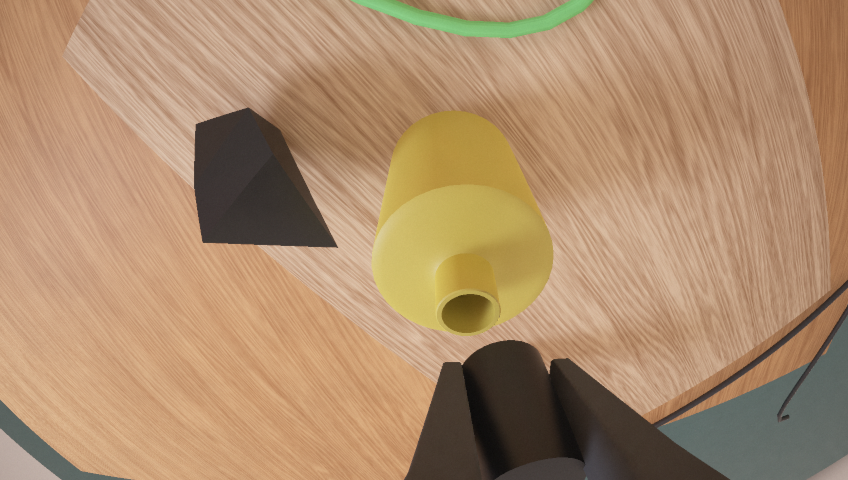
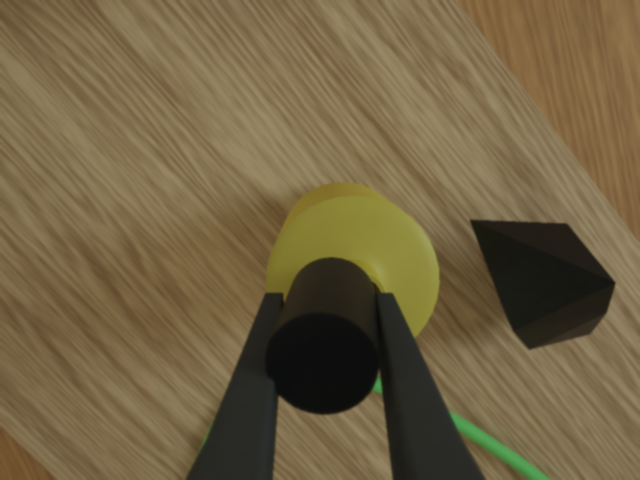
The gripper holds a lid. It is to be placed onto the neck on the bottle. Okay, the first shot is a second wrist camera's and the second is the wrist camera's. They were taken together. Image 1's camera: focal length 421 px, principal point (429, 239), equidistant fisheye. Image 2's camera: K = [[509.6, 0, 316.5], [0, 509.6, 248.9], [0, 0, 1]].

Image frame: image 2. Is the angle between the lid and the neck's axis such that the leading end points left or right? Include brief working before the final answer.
Leading end at (332, 297)
30 mm back along its center line: (321, 361)
If it were straight, that would be at (336, 345)
The difference has a component of 17.8 px left
At about 5.67 px/mm, that's 17.8 / 5.67 = 3.1 mm
Its back end leans asin(3.1 / 30) = 6° that way, so its leading end points right
Answer: right
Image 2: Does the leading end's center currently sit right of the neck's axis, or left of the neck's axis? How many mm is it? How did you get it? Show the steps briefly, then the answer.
Leading end at (332, 297), neck at (357, 301)
Gap along the axis ≈ 14.2 mm
Pushed straight on, it lands at (330, 282)
Its miss has a component of 22.5 px left
Scale that way ≈ 3.83 px/mm
Offset = 22.5 / 3.83 = 5.9 mm
Answer: left, 5.9 mm
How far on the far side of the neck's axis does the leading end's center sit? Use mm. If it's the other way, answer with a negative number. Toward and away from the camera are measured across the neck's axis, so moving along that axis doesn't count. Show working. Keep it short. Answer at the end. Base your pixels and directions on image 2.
Image 2: leading end at (332, 297), neck at (357, 301)
Image 1: leading end at (500, 371), neck at (468, 314)
Let g be the gap along the axis, d the offset away from image 2's camera, and s the offset to the right in image 2
s ≈ -5.9 mm
In image 2 it looks -2.3 mm out along the axis: 0.3 g + 0.95 d + 0.07 s = -2.3
In image 1 it looks 14.2 mm out along the axis: 0.69 g - 0.72 d + 0.04 s = 14.2
Solving: g = 14.2 mm, d = -6.5 mm
Answer: -6.5
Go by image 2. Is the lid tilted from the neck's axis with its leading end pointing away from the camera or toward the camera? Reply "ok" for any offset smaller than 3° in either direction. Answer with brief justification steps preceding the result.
Leading end at (332, 297)
30 mm back along its center line: (321, 361)
If it were straight, that would be at (336, 345)
The difference has a component of 13.4 px away from the camera
At about 5.36 px/mm, that's 13.4 / 5.36 = 2.5 mm
Its back end leans asin(2.5 / 30) = 5° that way, so its leading end points toward the camera
Answer: toward
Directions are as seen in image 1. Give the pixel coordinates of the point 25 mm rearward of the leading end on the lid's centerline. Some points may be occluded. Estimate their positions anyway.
(527, 460)
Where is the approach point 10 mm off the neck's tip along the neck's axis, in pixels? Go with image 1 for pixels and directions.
(471, 344)
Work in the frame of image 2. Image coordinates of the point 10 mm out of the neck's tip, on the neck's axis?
(360, 313)
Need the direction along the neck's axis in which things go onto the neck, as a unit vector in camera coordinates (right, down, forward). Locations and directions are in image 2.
[0.00, -0.19, 0.98]
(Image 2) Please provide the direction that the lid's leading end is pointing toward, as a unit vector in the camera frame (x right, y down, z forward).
[0.09, -0.29, 0.95]
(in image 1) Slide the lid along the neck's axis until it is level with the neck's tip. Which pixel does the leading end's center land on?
(494, 328)
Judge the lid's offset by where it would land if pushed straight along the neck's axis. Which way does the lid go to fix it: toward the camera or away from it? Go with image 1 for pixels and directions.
Toward the camera, 6.3 mm.
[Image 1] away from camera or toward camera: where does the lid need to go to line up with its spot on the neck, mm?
toward camera, 6.3 mm
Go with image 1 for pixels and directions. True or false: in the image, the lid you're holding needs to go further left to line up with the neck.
True
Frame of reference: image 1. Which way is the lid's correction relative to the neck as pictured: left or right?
Left
